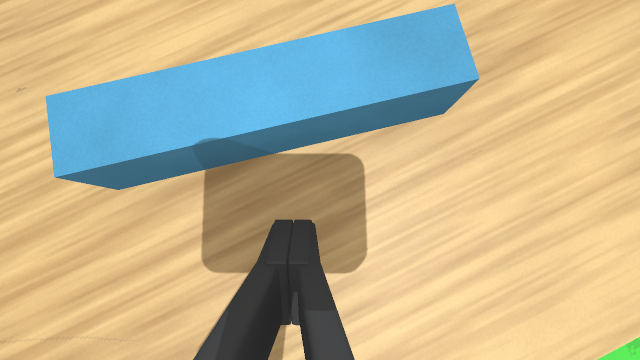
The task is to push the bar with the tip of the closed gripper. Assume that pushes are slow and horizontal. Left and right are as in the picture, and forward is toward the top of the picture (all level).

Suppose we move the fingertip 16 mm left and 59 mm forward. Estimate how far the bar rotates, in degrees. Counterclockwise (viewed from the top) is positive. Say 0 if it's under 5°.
-14

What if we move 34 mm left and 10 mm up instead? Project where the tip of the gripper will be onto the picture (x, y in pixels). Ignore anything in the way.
[181, 251]
